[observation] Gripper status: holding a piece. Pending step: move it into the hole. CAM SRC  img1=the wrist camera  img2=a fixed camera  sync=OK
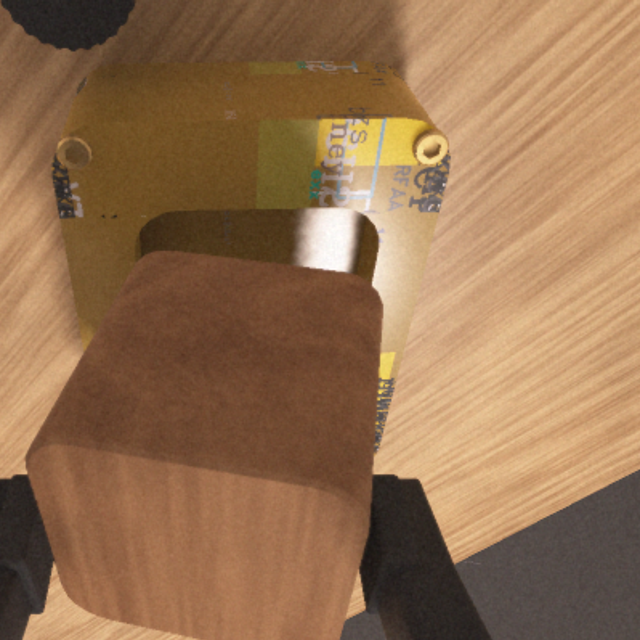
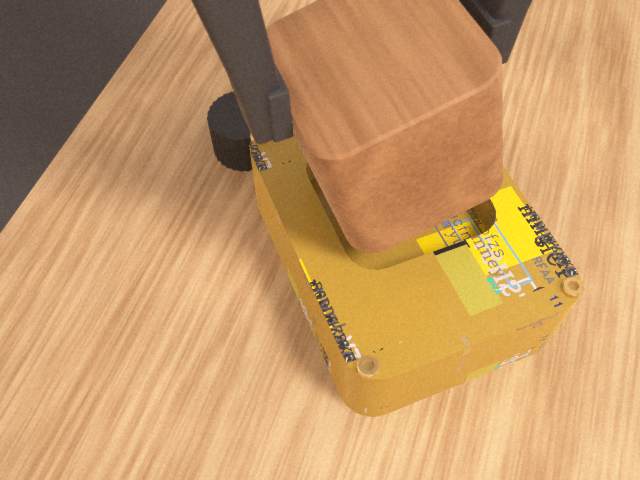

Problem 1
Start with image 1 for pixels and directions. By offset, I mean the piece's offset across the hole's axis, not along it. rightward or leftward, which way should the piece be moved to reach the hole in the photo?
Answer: rightward

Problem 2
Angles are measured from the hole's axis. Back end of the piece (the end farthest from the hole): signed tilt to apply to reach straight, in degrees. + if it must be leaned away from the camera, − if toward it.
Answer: 2.2°

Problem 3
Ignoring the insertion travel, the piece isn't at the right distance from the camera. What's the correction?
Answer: Bring it closer to the camera.

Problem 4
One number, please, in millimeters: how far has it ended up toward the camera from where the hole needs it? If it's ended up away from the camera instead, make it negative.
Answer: -1.0 mm

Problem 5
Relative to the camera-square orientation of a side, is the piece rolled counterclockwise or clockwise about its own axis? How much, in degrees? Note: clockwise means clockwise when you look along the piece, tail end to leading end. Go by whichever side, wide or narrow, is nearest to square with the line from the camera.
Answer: 10.1° counterclockwise
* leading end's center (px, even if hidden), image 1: x=250, y=360
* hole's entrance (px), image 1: x=254, y=312
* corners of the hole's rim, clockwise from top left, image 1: x=130, y=211, x=386, y=207, x=351, y=392, x=148, y=396
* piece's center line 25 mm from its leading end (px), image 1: x=227, y=440
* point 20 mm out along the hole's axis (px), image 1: x=261, y=367
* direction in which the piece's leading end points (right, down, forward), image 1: [0.22, -0.66, 0.71]
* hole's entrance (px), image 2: x=398, y=189
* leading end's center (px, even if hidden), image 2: x=399, y=164
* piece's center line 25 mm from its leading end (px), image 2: x=387, y=118
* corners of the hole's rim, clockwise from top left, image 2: x=297, y=156, x=432, y=113, x=507, y=224, x=358, y=278
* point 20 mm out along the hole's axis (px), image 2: x=404, y=152
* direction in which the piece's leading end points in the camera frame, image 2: [0.24, 0.44, 0.86]
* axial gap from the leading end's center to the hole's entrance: 1.60 cm
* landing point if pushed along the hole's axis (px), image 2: x=395, y=193
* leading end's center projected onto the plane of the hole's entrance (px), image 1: x=245, y=317
